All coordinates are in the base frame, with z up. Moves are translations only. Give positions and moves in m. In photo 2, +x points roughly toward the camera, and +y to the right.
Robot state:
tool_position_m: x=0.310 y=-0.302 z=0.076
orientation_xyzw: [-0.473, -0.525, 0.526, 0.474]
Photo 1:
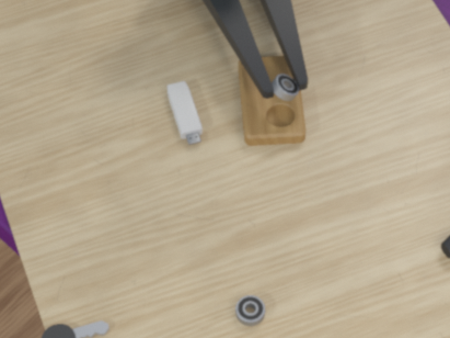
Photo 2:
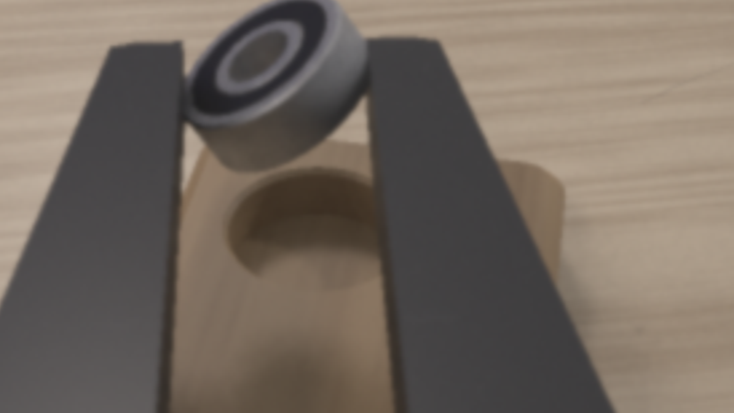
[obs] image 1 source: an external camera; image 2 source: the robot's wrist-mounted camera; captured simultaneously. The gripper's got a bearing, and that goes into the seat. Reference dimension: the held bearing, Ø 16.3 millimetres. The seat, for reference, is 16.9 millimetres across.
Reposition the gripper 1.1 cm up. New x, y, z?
x=0.310 y=-0.302 z=0.087

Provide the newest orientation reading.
[-0.473, -0.525, 0.526, 0.474]
